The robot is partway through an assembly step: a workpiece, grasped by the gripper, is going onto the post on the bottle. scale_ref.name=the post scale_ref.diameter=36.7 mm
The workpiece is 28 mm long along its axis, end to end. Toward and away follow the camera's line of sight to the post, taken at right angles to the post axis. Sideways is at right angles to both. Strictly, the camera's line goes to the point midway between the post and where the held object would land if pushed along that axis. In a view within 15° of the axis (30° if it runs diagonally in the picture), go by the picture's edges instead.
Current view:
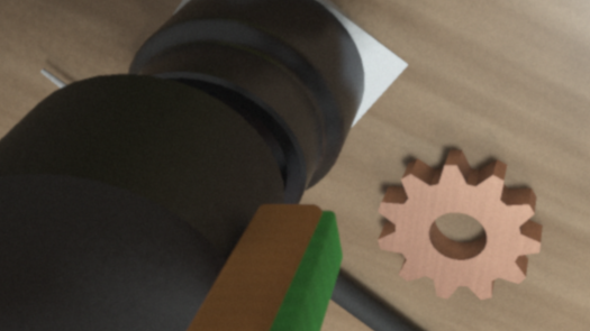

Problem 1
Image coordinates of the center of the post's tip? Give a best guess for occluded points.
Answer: (204, 162)

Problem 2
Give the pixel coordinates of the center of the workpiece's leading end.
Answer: (154, 185)

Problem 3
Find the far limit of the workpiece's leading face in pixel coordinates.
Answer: (99, 264)

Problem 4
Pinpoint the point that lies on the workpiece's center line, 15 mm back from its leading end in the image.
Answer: (120, 241)

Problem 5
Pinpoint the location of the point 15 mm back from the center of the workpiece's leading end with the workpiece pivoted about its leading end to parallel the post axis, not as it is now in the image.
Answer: (110, 243)

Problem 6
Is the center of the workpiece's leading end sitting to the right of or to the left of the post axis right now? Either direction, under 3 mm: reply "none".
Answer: left

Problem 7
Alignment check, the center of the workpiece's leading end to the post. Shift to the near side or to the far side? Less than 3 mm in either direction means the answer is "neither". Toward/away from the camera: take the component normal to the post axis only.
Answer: neither

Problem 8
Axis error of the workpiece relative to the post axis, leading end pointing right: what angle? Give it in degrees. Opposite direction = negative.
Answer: -3

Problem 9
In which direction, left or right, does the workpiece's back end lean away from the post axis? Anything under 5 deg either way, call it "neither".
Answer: neither

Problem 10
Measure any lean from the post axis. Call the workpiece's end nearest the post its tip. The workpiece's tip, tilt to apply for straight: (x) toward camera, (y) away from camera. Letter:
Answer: x
